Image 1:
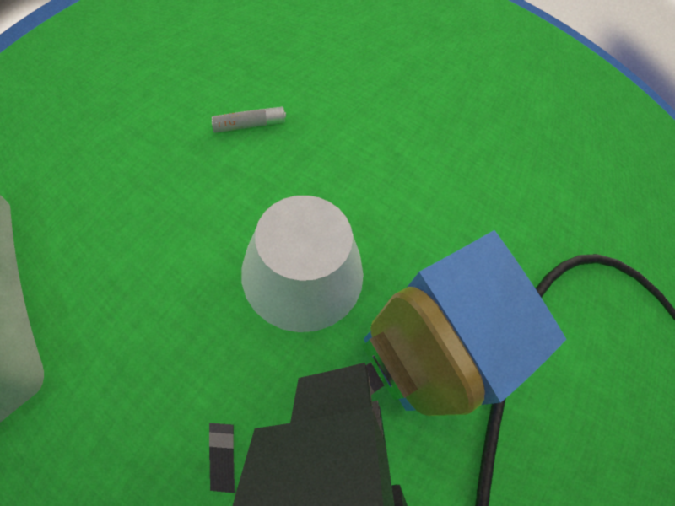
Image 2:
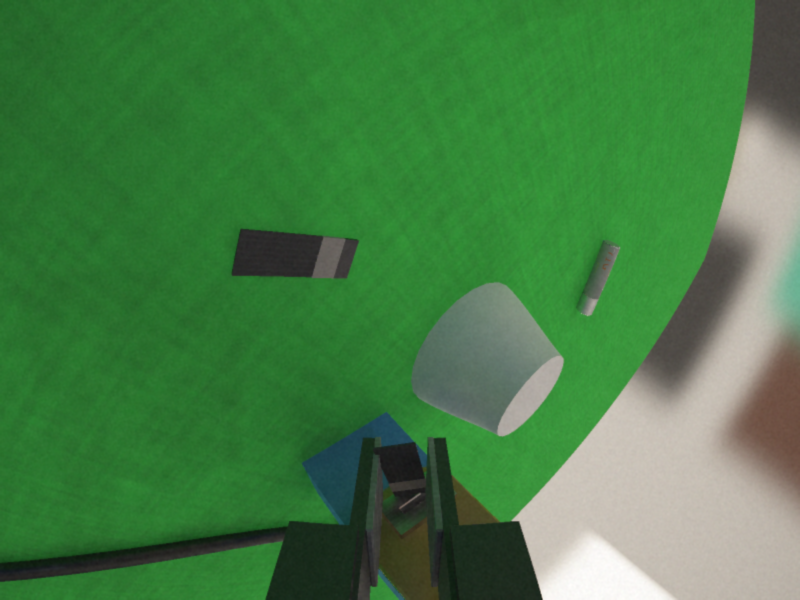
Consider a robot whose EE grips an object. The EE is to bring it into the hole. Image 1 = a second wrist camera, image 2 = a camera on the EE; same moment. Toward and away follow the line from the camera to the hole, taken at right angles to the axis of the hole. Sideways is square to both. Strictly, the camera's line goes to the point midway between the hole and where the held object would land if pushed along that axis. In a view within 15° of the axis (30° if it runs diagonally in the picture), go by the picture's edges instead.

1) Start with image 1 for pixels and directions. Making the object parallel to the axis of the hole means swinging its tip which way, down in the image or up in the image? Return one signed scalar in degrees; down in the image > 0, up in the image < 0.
6

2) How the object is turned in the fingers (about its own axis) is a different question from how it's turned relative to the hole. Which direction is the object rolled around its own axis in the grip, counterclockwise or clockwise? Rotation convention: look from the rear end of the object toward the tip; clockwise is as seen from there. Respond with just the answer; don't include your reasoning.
counterclockwise

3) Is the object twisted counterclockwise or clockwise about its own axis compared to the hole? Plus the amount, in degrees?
clockwise, 33°

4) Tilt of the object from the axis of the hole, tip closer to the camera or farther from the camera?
closer

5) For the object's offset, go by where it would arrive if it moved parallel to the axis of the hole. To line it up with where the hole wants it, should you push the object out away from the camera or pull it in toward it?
Pull in

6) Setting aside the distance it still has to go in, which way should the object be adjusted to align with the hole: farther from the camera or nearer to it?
Nearer

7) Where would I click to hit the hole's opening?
(382, 371)

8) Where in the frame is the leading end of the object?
(377, 374)

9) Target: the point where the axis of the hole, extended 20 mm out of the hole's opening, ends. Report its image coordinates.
(325, 402)

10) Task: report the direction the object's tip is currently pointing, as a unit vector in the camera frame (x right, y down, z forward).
[0.82, -0.50, 0.27]

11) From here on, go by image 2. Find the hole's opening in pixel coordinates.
(417, 500)

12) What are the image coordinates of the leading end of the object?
(411, 493)

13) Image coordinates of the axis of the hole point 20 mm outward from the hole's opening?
(417, 471)

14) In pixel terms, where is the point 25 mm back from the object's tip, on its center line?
(397, 454)

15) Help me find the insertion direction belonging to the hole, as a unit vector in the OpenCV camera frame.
[0.03, 0.77, 0.64]

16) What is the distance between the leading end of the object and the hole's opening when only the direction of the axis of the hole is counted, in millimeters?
1.1 mm

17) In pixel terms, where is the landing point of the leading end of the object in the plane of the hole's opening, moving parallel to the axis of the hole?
(411, 494)

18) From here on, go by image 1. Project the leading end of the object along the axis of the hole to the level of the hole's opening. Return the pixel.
(380, 372)

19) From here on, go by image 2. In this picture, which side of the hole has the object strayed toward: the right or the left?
It has strayed toward the left.

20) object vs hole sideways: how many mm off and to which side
1.6 mm, left
